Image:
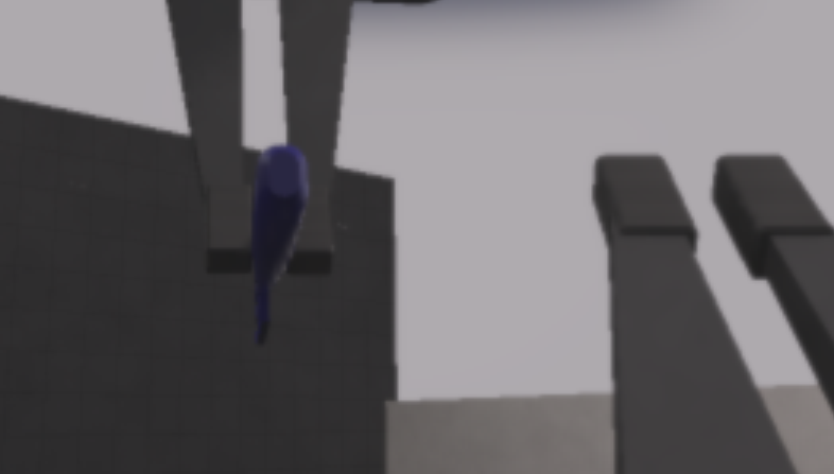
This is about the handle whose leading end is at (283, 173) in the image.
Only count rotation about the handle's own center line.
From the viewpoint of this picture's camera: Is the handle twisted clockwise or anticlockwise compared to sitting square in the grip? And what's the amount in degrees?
2.4° anticlockwise
